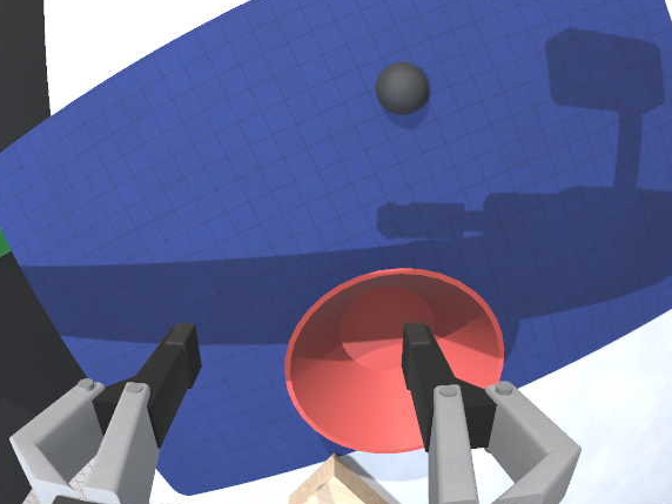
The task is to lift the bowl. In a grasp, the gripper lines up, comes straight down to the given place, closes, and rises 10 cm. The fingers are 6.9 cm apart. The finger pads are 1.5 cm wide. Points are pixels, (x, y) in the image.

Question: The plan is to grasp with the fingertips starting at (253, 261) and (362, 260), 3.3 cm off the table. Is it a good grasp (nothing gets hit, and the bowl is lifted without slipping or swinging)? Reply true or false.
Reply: false
